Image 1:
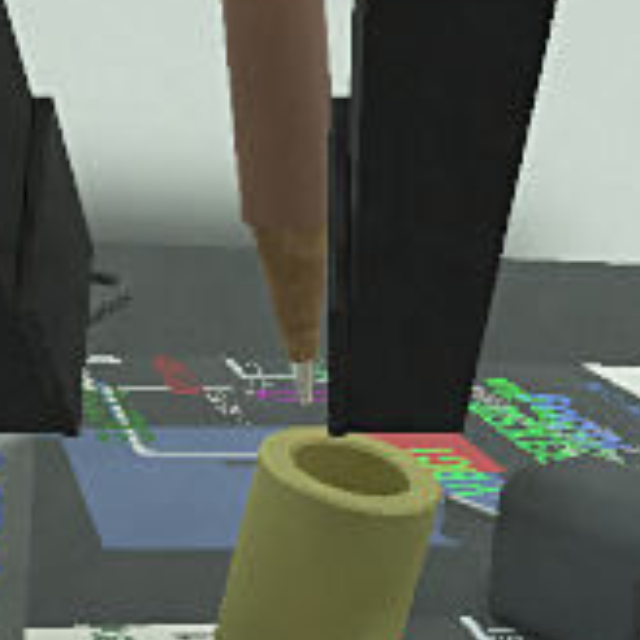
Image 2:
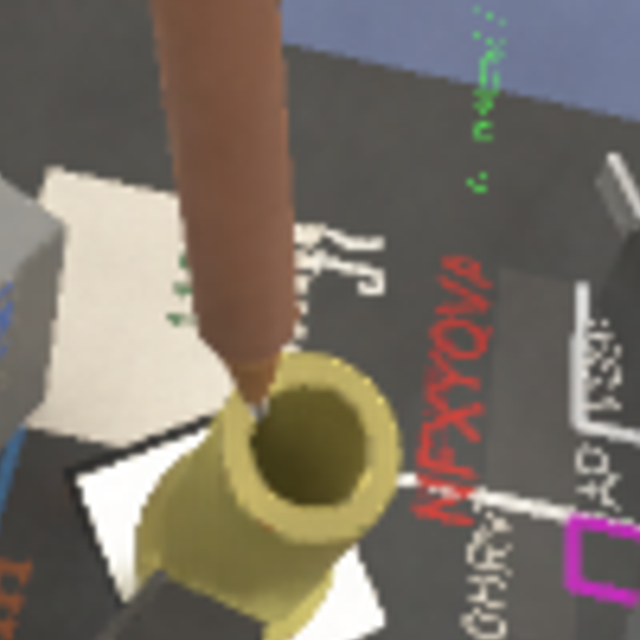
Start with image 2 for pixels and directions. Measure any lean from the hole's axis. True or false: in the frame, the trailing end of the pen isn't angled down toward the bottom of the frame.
True
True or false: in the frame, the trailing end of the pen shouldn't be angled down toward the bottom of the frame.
False
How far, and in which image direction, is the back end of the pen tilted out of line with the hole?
16° to the left
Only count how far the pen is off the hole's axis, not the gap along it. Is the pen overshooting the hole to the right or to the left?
left
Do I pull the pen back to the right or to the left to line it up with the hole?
right
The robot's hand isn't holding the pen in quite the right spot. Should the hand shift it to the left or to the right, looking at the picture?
It should shift it to the right.
